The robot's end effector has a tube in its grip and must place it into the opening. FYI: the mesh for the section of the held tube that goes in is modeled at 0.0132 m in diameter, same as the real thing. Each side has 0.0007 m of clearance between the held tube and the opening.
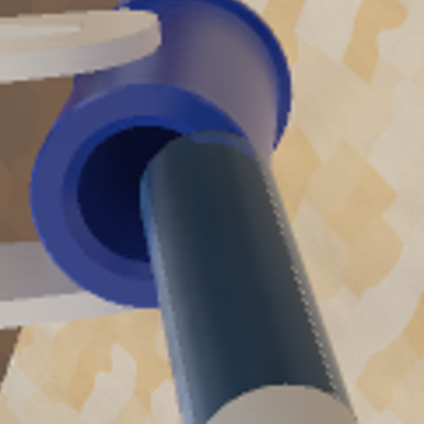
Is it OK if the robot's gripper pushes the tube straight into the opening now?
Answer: Not yet. Swing the tube's tail end 12° to the left and 6° nearer to the camera, pivoting on its tip. Move the tube 5.3 mm to the left and 5.4 mm further from the camera. Then slide it straight in.
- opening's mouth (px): [147, 198]
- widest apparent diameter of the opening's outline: 144 px
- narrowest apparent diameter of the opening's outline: 137 px
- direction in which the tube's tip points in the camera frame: [-0.21, -0.36, 0.91]
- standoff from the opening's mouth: 8.3 mm
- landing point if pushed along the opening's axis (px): [212, 164]
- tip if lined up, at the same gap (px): [139, 223]
